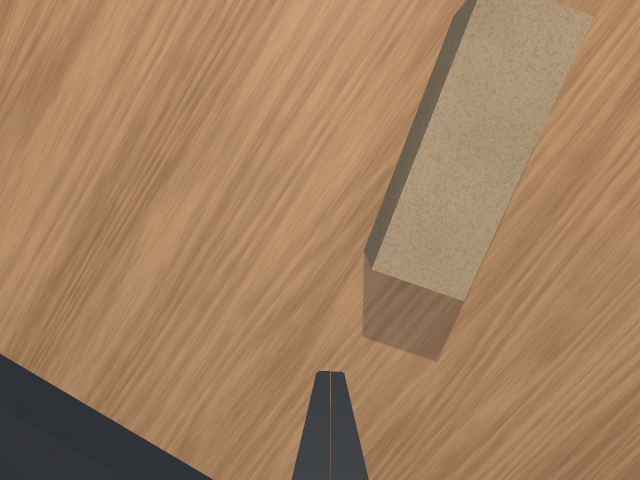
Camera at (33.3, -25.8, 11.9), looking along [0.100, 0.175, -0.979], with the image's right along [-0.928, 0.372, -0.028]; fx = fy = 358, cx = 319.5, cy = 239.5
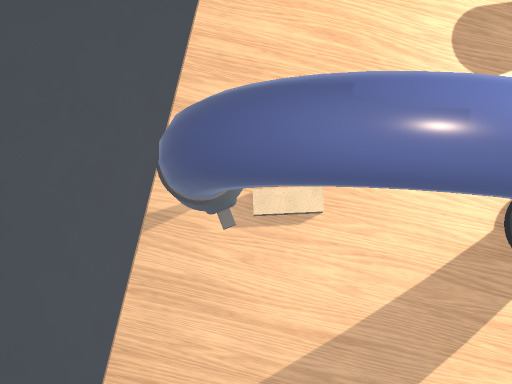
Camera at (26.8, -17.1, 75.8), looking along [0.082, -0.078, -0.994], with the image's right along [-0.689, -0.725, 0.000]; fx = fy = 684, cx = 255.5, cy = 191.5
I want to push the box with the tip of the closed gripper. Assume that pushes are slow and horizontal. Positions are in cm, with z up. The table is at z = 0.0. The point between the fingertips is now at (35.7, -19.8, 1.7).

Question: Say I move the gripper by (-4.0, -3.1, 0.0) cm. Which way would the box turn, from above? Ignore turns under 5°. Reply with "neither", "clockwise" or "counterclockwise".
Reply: neither

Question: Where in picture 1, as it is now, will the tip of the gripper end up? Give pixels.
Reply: (420, 241)
